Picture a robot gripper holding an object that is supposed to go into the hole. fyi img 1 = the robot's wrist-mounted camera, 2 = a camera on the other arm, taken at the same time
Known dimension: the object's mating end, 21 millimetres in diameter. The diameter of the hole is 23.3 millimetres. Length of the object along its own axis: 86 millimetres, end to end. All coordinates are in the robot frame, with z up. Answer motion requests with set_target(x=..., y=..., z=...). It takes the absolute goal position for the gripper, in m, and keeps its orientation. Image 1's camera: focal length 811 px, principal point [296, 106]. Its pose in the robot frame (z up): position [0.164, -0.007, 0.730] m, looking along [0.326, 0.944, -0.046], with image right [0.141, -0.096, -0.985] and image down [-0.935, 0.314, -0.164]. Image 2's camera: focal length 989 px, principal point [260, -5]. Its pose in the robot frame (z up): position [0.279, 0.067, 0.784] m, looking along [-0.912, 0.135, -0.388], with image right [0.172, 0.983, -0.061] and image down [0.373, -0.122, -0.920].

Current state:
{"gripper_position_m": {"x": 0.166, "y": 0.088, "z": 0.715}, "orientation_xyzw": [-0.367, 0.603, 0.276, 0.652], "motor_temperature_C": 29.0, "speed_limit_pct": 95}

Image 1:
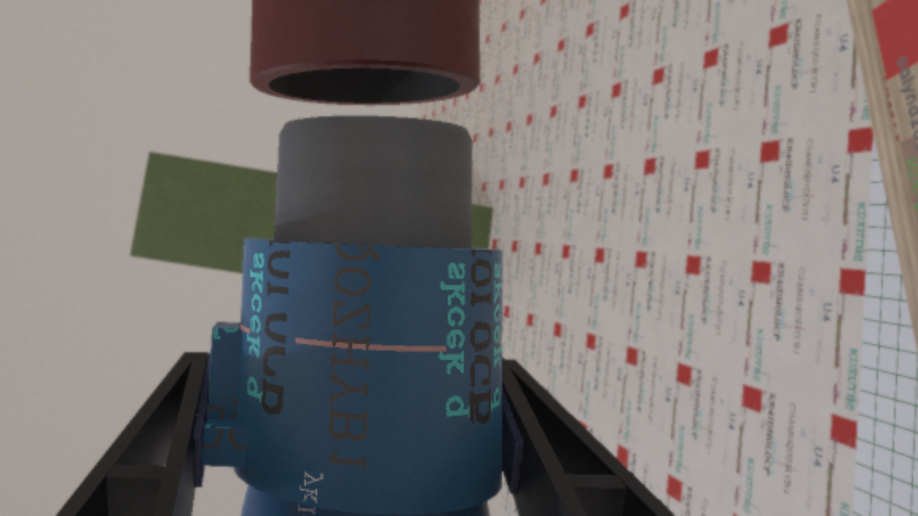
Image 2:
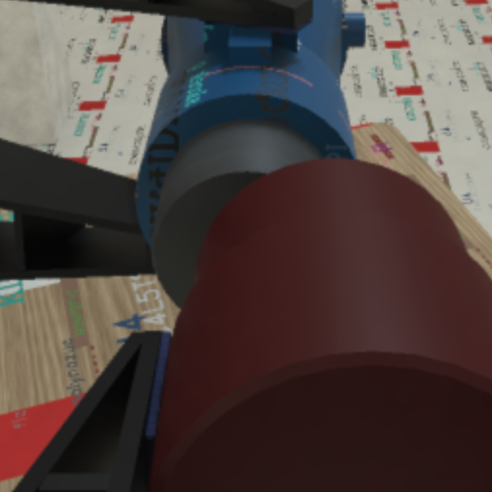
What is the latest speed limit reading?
95%
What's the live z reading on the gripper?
0.715 m
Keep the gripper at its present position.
set_target(x=0.166, y=0.088, z=0.715)
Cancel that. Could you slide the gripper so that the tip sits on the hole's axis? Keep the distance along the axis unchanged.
set_target(x=0.167, y=0.097, z=0.715)
